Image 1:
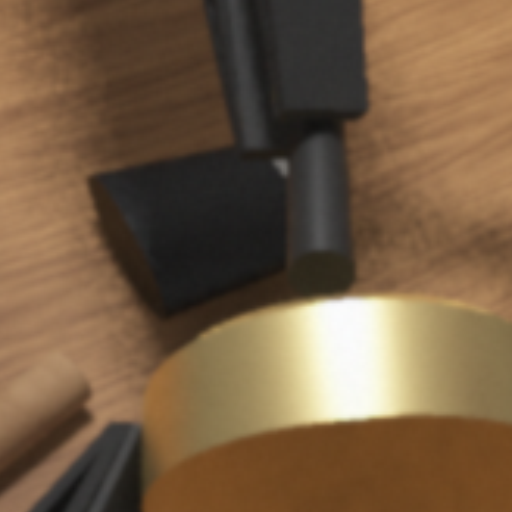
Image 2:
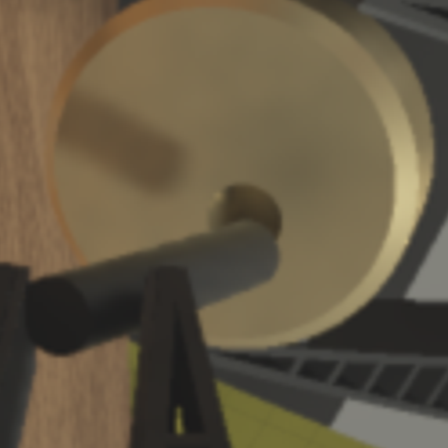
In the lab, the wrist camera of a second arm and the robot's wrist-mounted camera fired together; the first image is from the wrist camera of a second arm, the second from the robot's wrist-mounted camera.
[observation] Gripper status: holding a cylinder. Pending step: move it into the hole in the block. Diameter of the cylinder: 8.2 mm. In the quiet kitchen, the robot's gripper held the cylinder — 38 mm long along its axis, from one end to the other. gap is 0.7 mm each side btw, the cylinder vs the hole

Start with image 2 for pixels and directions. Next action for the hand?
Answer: Tilt the cylinder's tail end 13 deg to the right and 8 deg toward the bottom of the picture, pivoting on its tip. Move the cylinder 3.6 mm to the left. Then slide it straight in.
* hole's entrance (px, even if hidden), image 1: x=319, y=372
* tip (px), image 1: x=321, y=275
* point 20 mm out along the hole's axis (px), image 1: x=308, y=236
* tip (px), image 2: x=248, y=254
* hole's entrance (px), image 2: x=244, y=219
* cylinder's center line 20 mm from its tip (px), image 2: x=158, y=284
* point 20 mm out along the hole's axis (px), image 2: x=198, y=273
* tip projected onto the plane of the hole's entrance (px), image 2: x=272, y=223
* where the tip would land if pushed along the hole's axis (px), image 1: x=329, y=358
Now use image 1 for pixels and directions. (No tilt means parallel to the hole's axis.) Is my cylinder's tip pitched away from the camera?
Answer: No.
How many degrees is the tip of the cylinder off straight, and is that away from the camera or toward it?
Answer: 16°, toward the camera
